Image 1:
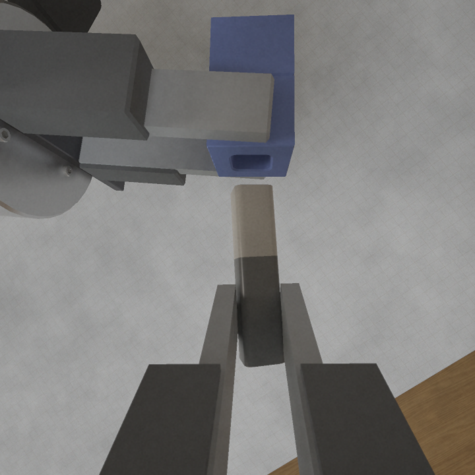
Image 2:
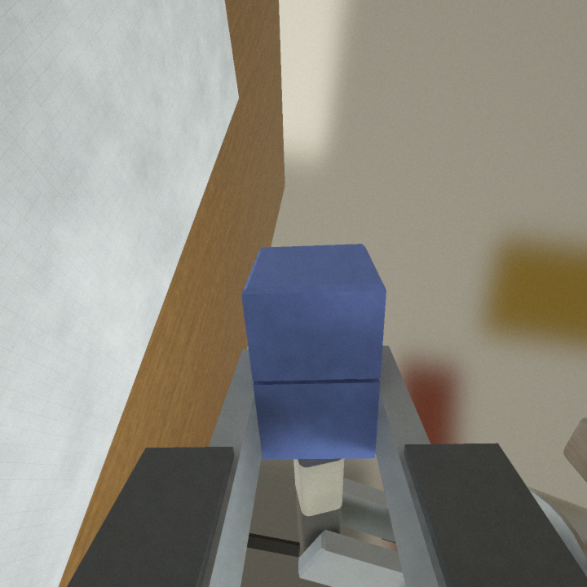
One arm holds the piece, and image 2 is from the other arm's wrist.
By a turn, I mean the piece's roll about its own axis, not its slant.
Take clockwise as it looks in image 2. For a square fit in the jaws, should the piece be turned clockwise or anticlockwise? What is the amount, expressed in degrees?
14° clockwise

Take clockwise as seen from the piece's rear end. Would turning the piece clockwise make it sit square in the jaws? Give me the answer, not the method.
No
